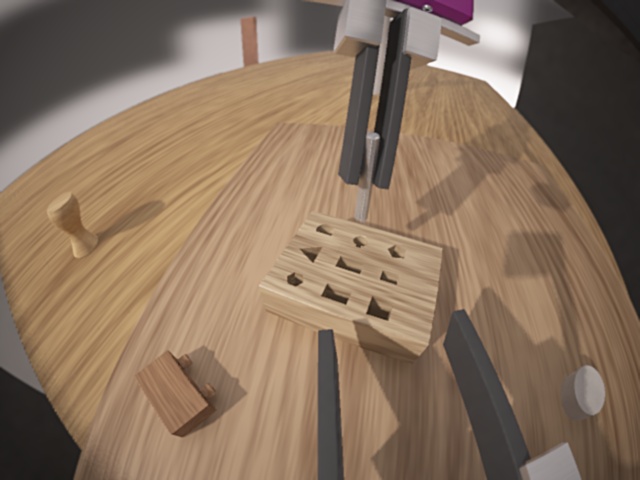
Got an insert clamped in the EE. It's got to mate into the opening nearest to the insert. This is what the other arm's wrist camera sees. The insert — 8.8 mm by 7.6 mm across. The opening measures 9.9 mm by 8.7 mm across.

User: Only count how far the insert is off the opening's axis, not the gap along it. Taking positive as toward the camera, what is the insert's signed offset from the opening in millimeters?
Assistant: -4 mm
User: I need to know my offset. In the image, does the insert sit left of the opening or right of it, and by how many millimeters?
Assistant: Left of it, 2 mm
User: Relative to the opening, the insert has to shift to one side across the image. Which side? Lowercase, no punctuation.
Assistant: right
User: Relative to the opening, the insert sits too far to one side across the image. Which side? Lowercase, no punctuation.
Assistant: left
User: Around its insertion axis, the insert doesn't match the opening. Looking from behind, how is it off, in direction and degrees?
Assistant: Counter-clockwise by 26°
